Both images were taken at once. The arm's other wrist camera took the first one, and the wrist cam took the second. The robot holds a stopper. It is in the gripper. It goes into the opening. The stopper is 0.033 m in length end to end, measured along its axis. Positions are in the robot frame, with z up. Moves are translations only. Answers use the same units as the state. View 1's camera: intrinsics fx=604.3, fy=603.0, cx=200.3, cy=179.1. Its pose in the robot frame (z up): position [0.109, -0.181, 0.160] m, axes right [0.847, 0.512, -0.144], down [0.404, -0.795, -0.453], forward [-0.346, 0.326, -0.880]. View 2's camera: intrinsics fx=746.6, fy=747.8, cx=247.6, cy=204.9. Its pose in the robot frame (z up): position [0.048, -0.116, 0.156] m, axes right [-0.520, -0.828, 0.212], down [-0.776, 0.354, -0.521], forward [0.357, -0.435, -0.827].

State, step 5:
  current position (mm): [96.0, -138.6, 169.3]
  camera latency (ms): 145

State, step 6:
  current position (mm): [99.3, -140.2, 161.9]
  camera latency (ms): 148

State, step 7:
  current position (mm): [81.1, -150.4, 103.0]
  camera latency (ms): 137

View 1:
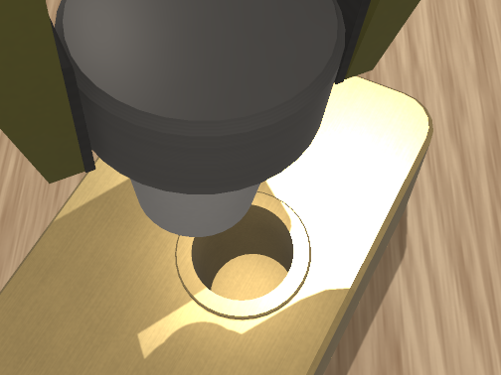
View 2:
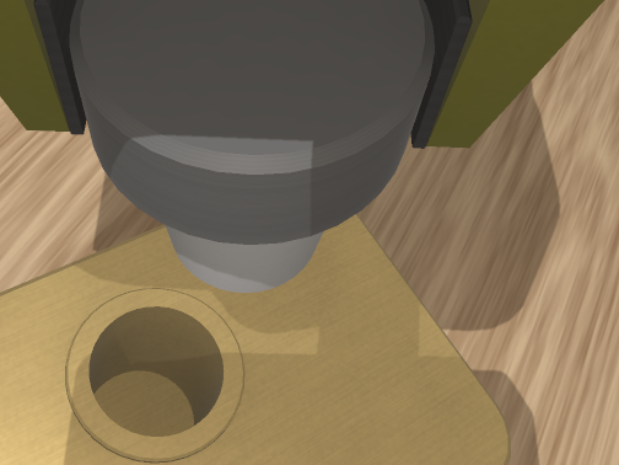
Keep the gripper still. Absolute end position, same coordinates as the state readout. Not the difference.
[81.1, -150.4, 103.0]

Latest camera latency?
137 ms

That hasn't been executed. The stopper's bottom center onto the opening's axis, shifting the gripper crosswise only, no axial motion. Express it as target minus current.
[0.3, 6.2, 0.0]
